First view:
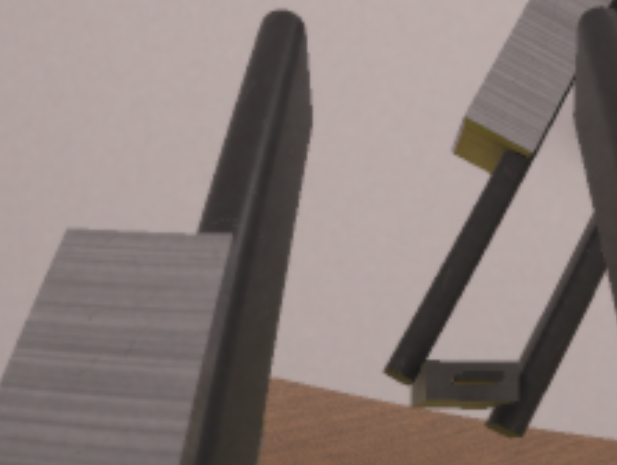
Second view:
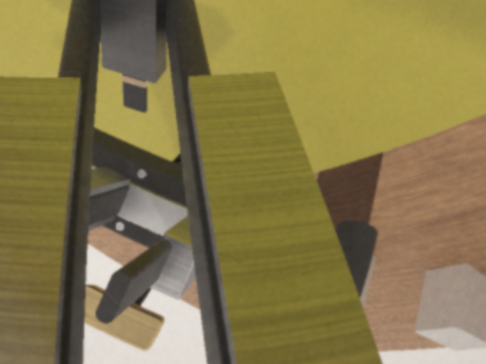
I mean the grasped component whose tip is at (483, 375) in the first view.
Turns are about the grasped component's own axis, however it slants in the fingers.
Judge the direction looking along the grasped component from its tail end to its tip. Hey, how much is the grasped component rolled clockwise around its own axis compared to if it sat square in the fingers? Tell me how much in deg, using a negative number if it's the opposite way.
27
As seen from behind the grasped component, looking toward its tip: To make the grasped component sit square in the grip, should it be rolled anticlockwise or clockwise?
Anticlockwise
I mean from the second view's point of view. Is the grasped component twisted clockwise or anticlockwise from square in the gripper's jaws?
Clockwise
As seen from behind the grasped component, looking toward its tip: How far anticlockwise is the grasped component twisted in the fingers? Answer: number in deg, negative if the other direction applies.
-27
